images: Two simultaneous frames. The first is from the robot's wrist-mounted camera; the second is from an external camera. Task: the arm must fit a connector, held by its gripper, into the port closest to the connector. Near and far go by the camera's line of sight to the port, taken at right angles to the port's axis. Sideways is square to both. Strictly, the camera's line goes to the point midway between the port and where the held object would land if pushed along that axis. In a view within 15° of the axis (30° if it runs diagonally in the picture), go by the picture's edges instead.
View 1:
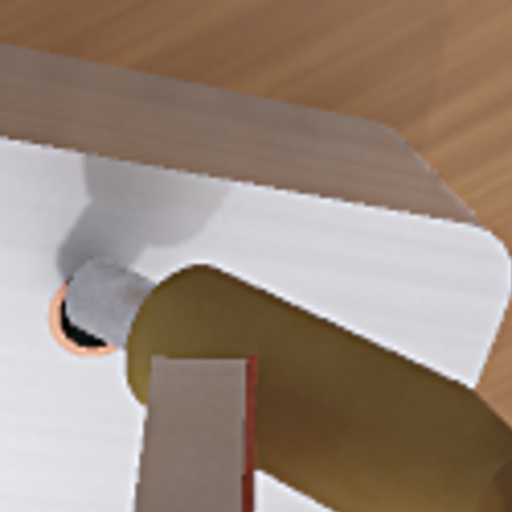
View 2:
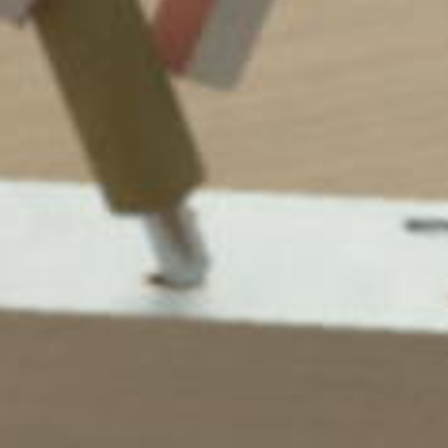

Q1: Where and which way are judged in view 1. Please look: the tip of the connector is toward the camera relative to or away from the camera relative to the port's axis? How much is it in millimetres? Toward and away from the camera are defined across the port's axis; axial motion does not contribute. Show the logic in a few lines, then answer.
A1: View 1: tip at [87, 289], port at [97, 312]
View 2: tip at [191, 278], port at [174, 281]
Let g be the gap along the axis, d the offset away from view 1's camera, and s the offset to the right in view 1
s ≈ 0.2 mm
In view 1 it looks -1.8 mm out along the axis: 0.52 g + 0.86 d = -1.8
In view 2 it looks 0.4 mm out along the axis: 0.96 g + 0.22 d - 0.2 s = 0.4
Solving: g = 1.1 mm, d = -2.8 mm
=> Toward, 2.8 mm
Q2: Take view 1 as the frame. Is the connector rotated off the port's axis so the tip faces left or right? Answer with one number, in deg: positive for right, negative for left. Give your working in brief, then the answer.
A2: Tip at [87, 289]
30 mm back along its center line: [377, 438]
If it were straight, that would be at [204, 508]
The difference has a component of 189.1 px right
At about 15.71 px/mm, that's 189.1 / 15.71 = 12.0 mm
Its back end leans asin(12.0 / 30) = 24° that way, so its tip points left
=> -24
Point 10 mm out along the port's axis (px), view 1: [131, 377]
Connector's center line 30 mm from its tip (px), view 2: [94, 33]
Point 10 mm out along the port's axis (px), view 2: [180, 190]
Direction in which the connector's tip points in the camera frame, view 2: [0.39, 0.83, 0.39]
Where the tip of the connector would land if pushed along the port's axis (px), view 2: [190, 288]
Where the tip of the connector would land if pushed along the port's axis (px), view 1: [83, 283]
